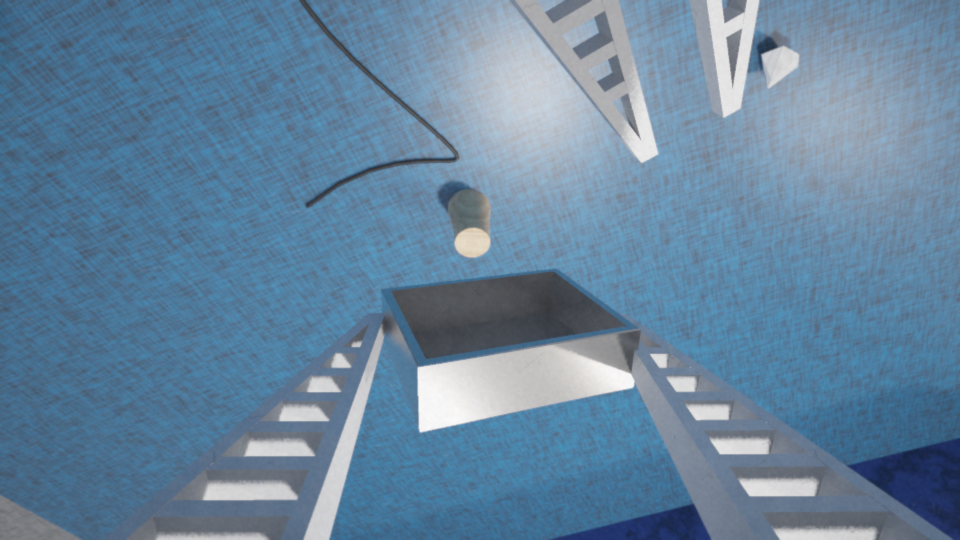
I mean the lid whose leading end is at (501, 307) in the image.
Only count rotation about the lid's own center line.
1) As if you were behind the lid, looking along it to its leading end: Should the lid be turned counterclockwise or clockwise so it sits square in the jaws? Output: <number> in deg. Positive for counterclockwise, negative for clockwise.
+18
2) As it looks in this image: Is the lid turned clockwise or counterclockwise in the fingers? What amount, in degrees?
Counterclockwise, 18°
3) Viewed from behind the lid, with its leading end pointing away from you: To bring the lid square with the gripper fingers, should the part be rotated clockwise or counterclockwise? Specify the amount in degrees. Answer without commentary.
Counterclockwise, 18°
